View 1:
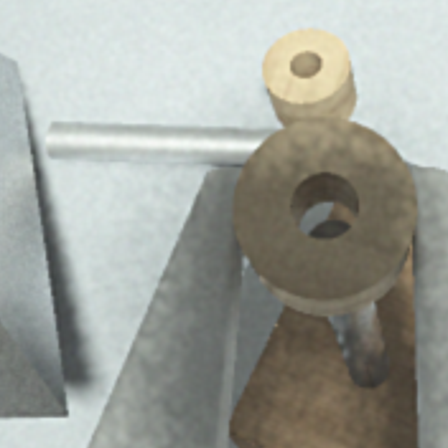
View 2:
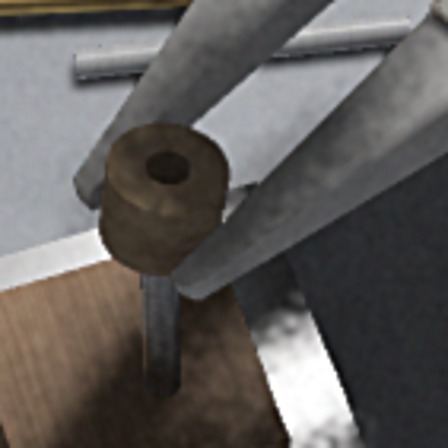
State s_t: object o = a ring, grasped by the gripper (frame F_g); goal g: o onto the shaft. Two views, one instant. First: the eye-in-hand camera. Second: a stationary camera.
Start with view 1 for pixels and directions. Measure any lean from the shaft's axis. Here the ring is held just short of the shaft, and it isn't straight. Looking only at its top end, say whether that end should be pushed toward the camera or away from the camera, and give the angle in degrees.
Away from the camera, 14°
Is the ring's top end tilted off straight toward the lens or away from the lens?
Toward the lens, 14 degrees.
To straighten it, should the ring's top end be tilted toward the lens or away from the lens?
Away from the lens, 14 degrees.
